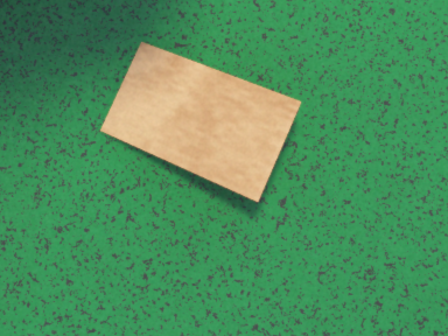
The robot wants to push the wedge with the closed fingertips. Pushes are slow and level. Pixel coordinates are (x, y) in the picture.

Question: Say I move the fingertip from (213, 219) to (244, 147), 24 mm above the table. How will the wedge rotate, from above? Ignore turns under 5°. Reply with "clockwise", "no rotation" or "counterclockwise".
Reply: counterclockwise
